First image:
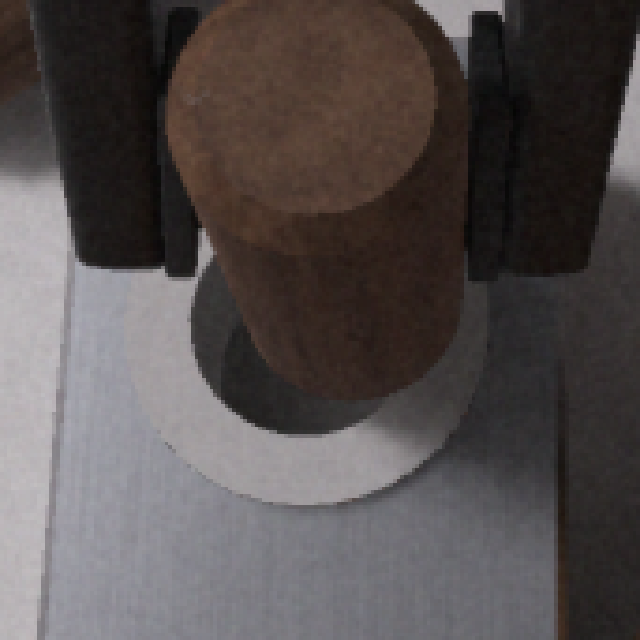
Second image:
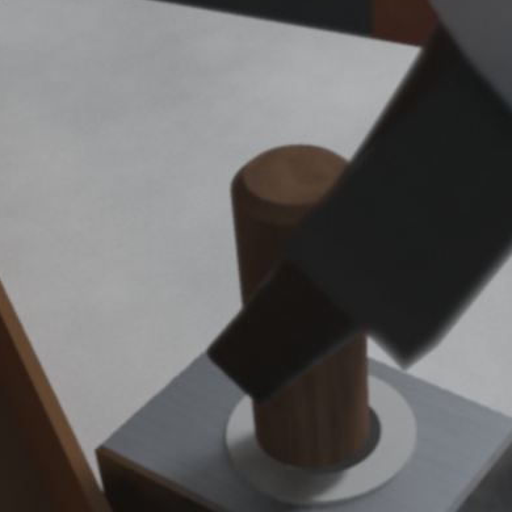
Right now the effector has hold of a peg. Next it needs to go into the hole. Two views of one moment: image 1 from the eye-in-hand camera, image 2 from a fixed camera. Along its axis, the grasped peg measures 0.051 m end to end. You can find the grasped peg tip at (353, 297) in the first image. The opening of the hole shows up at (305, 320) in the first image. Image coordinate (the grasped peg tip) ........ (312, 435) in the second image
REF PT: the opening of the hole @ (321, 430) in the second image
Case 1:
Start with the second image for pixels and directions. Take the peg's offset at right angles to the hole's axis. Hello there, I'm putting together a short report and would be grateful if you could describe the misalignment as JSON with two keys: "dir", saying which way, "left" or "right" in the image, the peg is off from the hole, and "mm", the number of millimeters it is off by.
{"dir": "left", "mm": 1}

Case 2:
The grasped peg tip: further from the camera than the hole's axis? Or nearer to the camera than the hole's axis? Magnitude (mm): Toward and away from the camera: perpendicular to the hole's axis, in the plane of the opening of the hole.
Nearer, 4 mm

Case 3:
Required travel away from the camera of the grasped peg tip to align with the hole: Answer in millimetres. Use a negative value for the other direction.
4
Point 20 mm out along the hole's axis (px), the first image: (287, 261)
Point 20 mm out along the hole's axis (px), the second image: (316, 339)
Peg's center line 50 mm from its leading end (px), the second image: (296, 177)
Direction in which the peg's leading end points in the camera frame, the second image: [0.02, 0.74, 0.68]
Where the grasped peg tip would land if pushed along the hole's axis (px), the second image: (313, 449)
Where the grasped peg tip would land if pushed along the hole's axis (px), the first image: (355, 306)

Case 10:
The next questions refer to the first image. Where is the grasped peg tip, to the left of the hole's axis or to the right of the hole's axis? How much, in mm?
Right, 4 mm
